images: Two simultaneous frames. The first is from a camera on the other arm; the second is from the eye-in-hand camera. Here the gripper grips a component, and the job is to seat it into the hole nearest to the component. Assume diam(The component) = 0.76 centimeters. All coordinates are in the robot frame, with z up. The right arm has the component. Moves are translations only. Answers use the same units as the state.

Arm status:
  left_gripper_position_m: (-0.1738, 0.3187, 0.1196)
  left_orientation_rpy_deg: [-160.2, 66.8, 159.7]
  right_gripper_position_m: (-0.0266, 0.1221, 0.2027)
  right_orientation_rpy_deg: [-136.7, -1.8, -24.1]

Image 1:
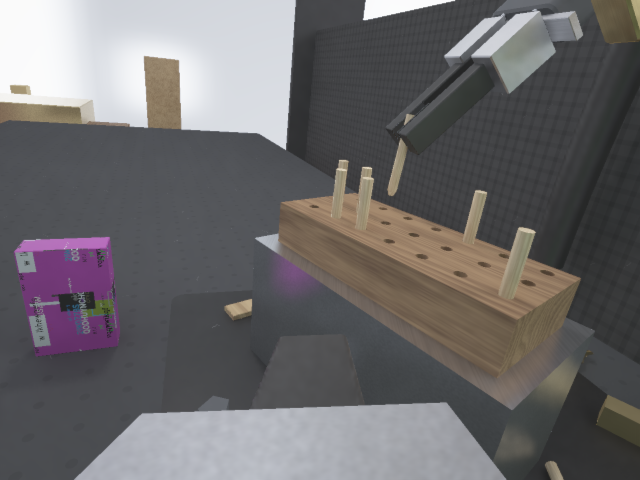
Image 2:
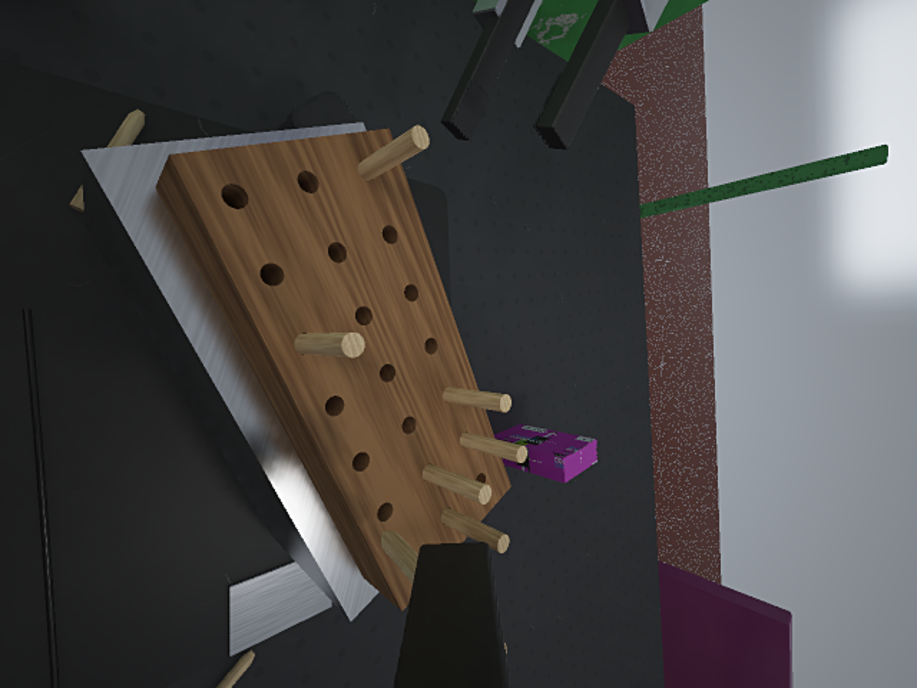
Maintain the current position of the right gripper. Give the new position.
(-0.0266, 0.1221, 0.2027)
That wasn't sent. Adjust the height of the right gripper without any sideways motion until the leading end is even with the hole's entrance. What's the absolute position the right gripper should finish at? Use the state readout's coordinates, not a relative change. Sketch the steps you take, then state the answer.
Now at (-0.0266, 0.1221, 0.2027)
Move by (0.0000, 0.0000, -0.0107)
x: -0.0266 + 0.0000 = -0.0266
y: 0.1221 + 0.0000 = 0.1221
z: 0.2027 - 0.0107 = 0.1920
So: (-0.0266, 0.1221, 0.1920)
